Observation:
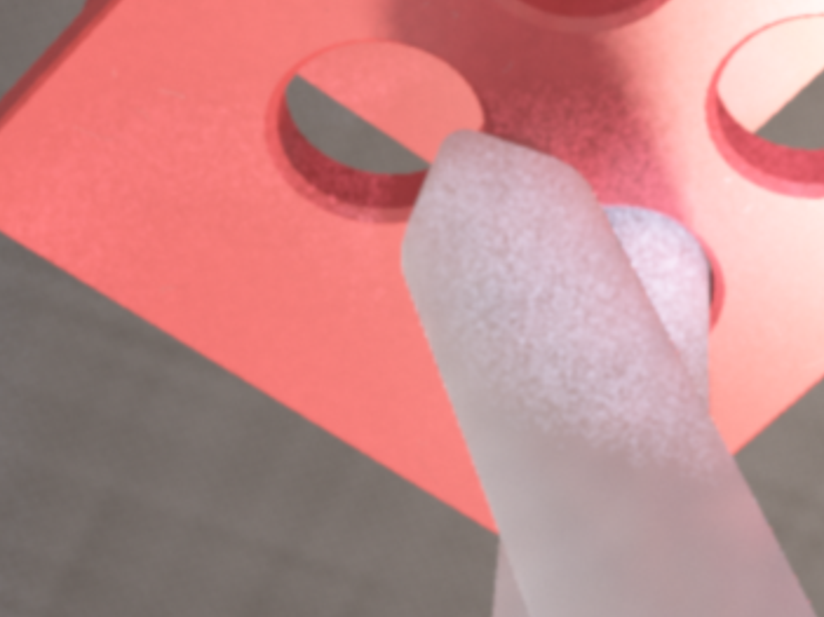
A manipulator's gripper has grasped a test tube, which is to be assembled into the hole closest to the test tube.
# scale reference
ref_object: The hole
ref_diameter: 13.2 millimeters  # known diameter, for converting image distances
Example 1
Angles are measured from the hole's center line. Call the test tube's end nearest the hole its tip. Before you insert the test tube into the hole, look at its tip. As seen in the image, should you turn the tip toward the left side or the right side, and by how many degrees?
The right side, 16.4 degrees
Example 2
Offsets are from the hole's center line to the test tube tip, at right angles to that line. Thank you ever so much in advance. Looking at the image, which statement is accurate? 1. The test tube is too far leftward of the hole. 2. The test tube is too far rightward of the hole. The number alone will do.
2
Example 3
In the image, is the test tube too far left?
No
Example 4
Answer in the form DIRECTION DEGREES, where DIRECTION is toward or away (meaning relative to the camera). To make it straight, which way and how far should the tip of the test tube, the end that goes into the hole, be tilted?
toward 8.4
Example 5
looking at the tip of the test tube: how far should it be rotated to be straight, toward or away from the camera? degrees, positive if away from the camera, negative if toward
-8.4°
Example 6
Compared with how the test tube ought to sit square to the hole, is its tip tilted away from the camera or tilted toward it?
Away from the camera
